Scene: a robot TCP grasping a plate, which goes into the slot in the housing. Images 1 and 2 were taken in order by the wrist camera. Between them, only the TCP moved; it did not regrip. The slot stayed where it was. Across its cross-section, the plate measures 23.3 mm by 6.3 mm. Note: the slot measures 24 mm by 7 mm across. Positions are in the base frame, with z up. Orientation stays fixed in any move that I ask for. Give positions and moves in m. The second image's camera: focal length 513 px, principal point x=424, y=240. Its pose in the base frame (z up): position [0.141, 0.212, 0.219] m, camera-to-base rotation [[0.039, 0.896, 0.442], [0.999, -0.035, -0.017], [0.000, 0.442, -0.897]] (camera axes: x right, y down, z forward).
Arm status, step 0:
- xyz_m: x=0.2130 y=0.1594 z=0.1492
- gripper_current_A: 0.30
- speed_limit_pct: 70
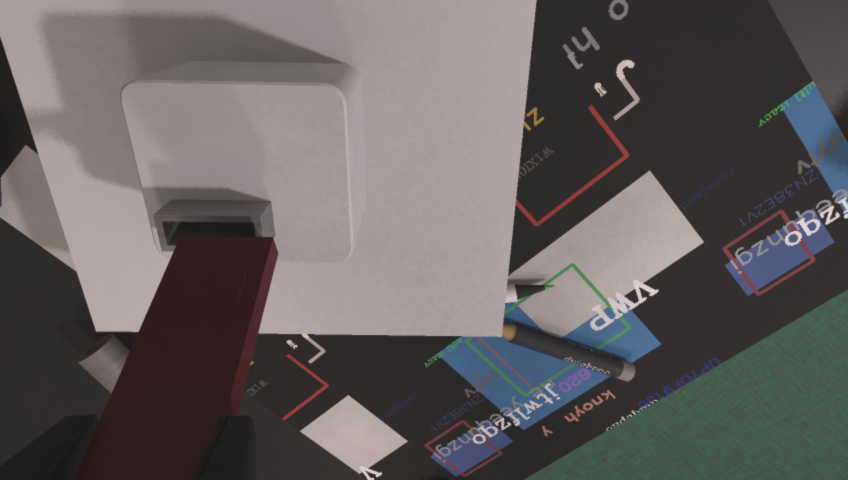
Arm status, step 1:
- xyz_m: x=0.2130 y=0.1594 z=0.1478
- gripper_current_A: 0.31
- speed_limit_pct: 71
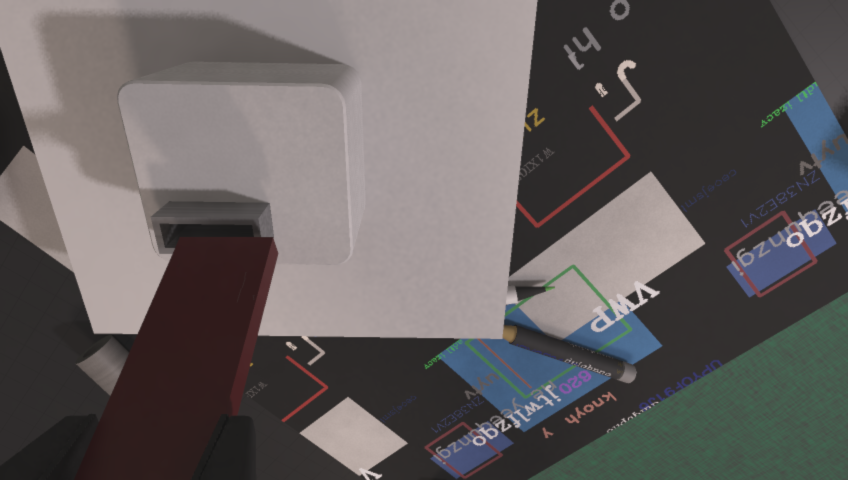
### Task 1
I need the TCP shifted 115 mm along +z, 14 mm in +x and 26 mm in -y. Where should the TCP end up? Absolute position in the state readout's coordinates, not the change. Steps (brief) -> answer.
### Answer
Now at x=0.2130 y=0.1594 z=0.1478
Move by x=0.0140 y=-0.0260 z=0.1150
x: 0.2130 + 0.0140 = 0.2270
y: 0.1594 - 0.0260 = 0.1334
z: 0.1478 + 0.1150 = 0.2628
Final answer: x=0.2270 y=0.1334 z=0.2628
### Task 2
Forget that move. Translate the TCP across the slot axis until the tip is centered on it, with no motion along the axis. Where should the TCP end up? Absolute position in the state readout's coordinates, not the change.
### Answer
x=0.2125 y=0.1521 z=0.1478
